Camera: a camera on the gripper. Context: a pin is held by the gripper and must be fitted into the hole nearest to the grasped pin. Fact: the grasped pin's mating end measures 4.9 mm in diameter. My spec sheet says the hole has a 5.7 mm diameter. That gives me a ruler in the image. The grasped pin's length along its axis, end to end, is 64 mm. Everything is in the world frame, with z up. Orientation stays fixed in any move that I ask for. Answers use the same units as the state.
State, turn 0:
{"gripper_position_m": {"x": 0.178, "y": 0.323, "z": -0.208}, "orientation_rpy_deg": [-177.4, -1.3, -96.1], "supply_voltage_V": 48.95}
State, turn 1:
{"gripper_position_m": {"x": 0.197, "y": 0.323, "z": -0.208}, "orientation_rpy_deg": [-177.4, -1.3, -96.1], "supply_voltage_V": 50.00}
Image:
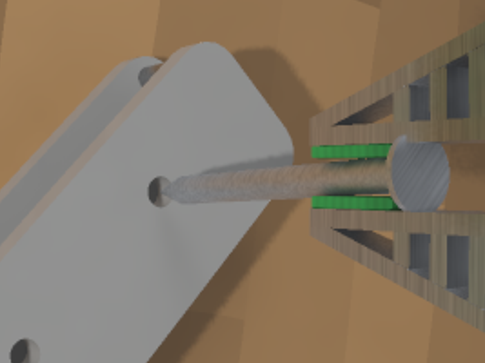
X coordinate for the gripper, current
0.197 m
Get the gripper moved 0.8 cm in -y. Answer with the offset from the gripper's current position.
{"x": 0.000, "y": -0.008, "z": 0.000}
